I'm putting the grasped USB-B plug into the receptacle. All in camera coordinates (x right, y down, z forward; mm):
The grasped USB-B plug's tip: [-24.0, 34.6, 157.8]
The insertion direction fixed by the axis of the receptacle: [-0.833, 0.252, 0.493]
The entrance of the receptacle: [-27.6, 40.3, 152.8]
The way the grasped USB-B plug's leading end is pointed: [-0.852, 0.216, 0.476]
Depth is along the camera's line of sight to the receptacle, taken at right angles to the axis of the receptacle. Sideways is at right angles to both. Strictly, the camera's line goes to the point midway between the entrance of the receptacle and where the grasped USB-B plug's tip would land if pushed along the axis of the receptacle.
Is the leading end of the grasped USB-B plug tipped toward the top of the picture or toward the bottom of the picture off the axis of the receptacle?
up

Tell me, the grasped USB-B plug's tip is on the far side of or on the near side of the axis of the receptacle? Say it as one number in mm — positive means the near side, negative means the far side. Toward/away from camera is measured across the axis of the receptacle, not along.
-5.6

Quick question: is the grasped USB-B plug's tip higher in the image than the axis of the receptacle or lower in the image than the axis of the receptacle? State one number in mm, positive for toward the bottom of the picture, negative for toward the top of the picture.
-5.8

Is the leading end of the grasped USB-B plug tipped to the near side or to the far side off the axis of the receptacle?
near side
